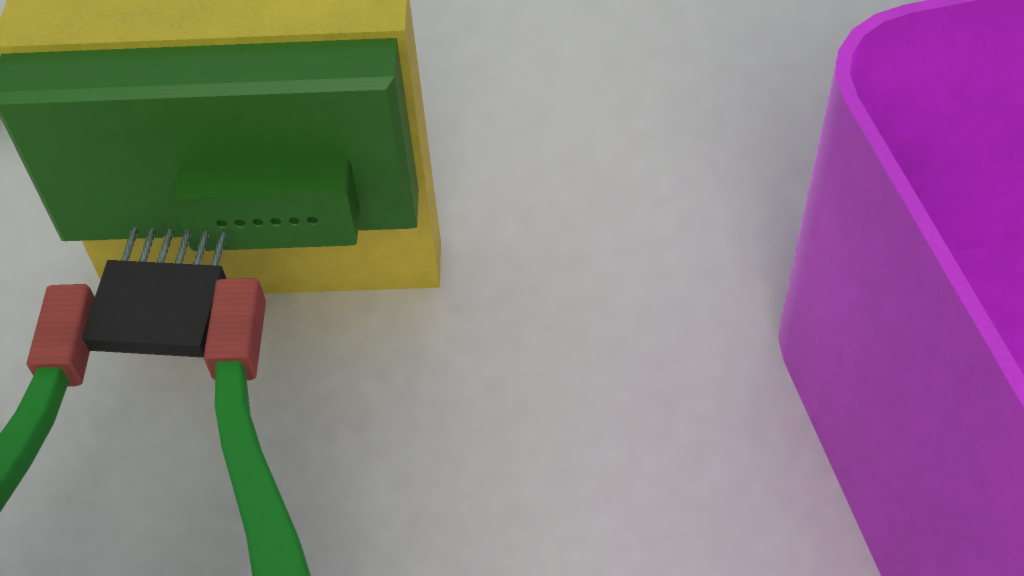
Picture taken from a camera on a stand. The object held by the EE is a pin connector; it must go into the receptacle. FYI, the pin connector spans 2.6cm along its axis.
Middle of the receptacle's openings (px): (266,222)
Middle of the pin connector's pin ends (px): (179,231)
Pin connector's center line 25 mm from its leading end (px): (145,342)
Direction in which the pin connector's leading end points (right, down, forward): [0.09, -0.82, 0.56]
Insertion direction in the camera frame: [-0.01, -0.79, 0.62]
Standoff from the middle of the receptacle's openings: 1.2 mm
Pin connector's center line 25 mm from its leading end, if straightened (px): (158,337)
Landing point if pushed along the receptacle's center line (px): (180,227)
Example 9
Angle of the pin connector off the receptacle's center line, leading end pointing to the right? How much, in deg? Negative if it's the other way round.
+5
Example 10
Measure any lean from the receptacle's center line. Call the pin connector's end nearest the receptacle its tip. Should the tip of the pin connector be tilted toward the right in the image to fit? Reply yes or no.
no
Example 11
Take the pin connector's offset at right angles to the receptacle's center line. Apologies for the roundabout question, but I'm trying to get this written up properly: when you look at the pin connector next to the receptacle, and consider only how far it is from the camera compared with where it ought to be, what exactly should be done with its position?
Move it closer to the camera
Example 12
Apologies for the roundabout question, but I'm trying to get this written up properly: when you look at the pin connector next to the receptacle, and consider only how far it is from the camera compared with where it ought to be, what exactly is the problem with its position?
It's too far from the camera
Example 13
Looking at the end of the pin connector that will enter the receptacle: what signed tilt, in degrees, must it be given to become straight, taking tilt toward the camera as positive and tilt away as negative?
-5°
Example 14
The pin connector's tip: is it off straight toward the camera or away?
Toward, by 5°.
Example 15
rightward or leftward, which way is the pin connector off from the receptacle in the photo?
leftward
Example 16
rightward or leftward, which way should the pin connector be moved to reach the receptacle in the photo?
rightward
